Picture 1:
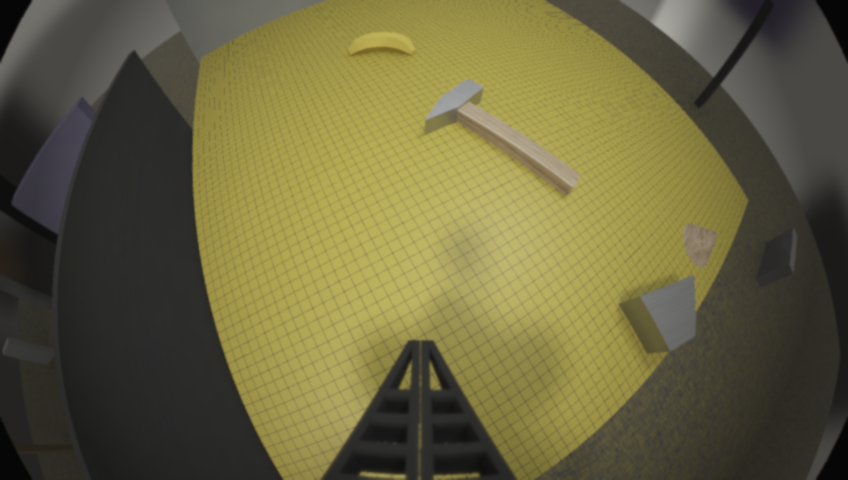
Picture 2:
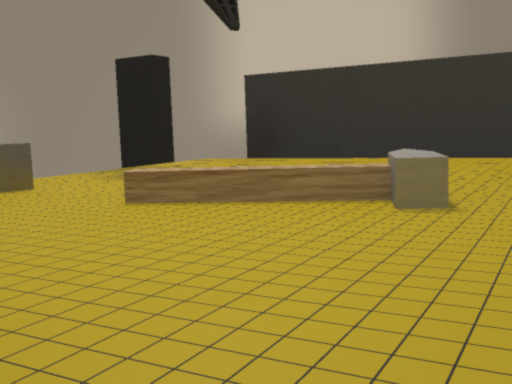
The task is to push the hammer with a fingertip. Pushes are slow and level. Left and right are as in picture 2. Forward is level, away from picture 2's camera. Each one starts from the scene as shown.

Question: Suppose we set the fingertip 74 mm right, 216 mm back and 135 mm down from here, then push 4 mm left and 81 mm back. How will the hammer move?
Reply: It slides, and turns counterclockwise by about 65° (seen from above).

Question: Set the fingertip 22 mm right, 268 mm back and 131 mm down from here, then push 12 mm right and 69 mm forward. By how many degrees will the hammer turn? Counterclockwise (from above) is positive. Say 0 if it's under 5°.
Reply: -39

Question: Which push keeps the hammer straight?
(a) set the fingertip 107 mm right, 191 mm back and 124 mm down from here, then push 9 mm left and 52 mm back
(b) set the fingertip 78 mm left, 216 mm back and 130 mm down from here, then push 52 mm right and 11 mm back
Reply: (b)
